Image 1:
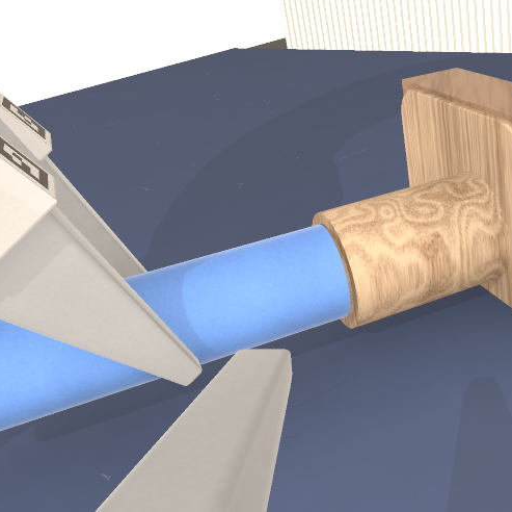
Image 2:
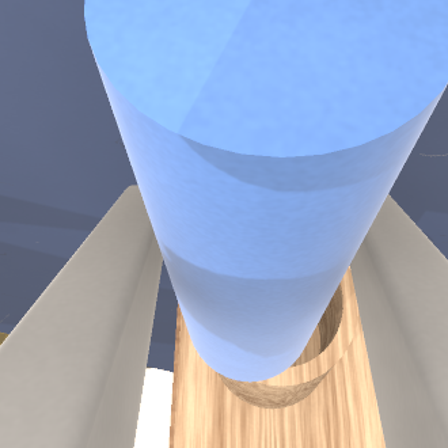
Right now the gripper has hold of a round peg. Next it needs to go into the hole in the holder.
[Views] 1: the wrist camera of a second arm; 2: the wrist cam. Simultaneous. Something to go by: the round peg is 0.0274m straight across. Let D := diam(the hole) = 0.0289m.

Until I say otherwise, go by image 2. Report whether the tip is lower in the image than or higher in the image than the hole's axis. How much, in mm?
Lower, 4 mm

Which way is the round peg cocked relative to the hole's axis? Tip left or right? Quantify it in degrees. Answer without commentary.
Left, 1°
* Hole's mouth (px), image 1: (334, 270)
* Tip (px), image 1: (331, 270)
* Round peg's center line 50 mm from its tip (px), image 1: (152, 325)
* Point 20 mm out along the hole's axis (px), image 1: (269, 291)
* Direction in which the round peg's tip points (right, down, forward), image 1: [0.90, -0.27, 0.35]
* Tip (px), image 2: (249, 312)
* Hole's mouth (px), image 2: (279, 297)
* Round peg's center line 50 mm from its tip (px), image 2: (256, 230)
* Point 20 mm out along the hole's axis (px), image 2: (284, 271)
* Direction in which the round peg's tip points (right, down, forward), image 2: [-0.01, 0.55, 0.83]
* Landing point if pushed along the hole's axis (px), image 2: (249, 315)
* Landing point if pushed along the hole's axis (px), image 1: (340, 268)

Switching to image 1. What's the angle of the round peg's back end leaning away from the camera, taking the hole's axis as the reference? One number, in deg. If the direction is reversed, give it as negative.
1

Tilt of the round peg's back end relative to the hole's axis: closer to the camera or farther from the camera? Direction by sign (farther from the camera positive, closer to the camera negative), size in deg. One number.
1

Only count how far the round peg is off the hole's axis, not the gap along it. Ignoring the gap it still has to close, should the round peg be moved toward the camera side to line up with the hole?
No
